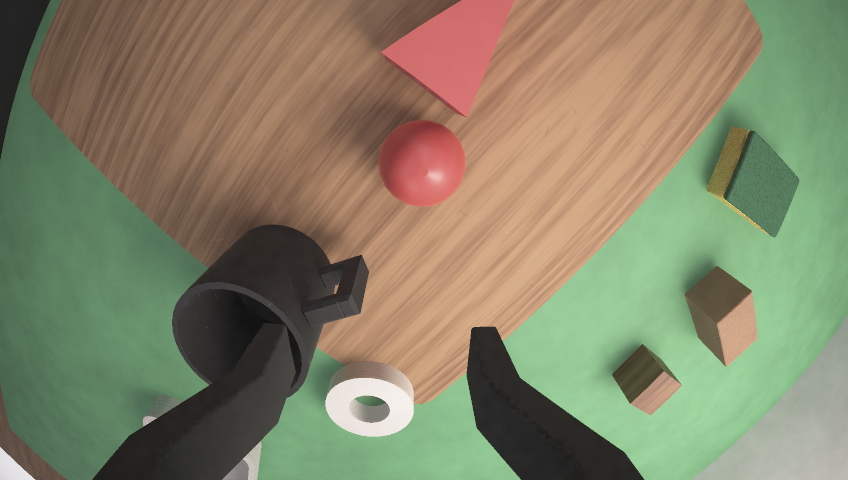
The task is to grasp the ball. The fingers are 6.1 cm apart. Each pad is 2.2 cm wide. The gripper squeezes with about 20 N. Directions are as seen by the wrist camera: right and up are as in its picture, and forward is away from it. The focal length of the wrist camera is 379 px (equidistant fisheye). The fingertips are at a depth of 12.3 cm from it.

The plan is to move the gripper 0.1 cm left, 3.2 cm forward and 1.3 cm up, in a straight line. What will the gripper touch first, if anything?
Nothing
